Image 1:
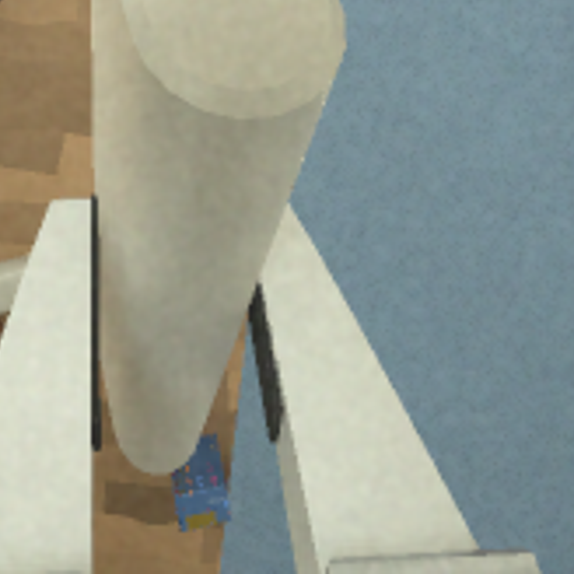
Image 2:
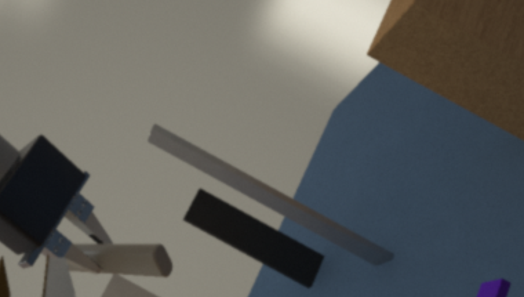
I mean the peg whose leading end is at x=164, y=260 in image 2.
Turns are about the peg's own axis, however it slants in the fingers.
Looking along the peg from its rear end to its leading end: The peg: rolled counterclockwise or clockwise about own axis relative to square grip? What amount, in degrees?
counterclockwise, 12.4°
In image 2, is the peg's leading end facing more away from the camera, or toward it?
toward
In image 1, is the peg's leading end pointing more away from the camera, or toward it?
away
